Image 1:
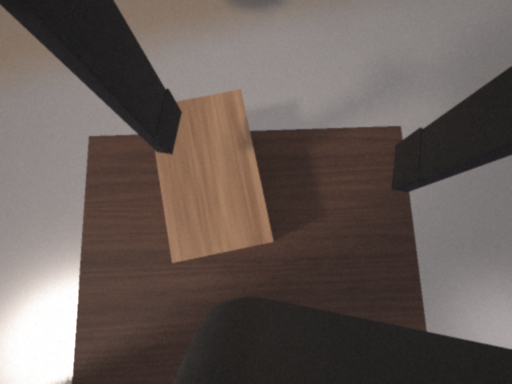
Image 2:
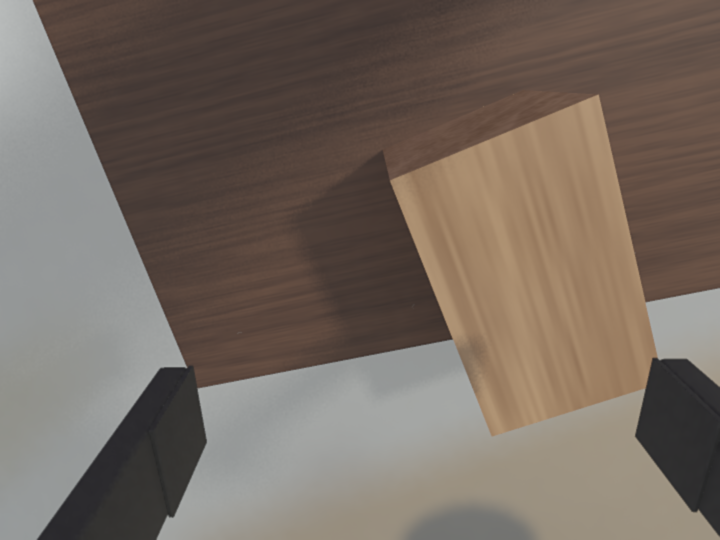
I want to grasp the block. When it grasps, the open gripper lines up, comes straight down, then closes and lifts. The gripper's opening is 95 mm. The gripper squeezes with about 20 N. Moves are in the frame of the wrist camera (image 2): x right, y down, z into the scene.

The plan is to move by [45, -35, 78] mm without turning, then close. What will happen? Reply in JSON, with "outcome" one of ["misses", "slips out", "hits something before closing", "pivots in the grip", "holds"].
{"outcome": "holds"}

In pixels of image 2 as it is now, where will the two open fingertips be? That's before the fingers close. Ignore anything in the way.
[387, 254] and [641, 248]

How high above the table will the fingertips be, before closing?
28 mm
